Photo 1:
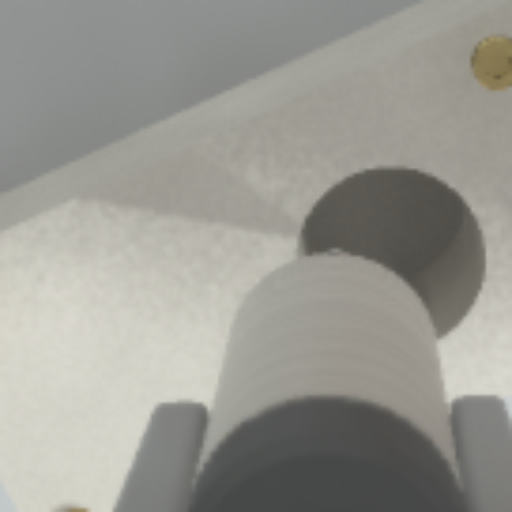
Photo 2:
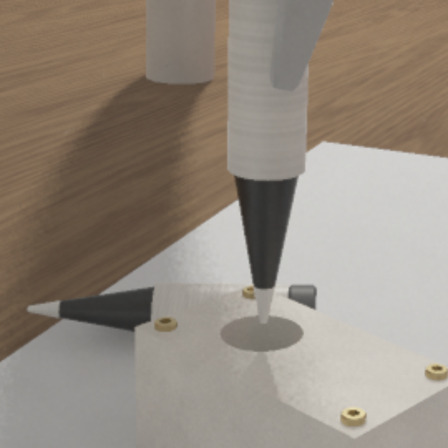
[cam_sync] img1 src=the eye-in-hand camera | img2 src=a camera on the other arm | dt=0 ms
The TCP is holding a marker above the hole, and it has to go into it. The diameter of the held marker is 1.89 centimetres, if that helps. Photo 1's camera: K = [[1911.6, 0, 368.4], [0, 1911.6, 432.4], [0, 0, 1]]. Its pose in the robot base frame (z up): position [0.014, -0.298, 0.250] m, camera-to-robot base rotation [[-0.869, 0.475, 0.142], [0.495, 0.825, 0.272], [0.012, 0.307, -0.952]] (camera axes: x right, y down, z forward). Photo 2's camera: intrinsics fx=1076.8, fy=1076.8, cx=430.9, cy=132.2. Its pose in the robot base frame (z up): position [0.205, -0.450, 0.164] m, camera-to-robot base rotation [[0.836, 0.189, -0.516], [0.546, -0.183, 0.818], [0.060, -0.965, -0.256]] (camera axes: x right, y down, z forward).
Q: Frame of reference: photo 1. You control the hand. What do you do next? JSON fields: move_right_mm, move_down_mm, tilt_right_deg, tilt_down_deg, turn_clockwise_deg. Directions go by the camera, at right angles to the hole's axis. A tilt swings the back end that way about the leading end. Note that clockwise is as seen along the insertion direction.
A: {"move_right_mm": 6.2, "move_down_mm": 1.8, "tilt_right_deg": 0, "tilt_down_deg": 0, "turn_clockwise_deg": 0}
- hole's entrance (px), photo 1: [390, 261]
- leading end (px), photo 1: [335, 257]
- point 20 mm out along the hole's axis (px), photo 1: [395, 304]
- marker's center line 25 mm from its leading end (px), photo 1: [333, 313]
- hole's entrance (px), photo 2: [262, 332]
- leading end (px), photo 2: [263, 322]
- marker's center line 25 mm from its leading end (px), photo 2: [265, 229]
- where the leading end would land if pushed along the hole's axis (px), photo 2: [263, 344]
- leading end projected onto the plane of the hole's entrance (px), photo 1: [335, 245]

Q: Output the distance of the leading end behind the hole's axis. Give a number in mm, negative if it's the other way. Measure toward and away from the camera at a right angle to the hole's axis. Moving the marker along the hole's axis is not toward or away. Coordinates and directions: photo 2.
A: -6.5

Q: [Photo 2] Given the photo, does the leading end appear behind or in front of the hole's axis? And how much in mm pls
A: 6.5 mm in front
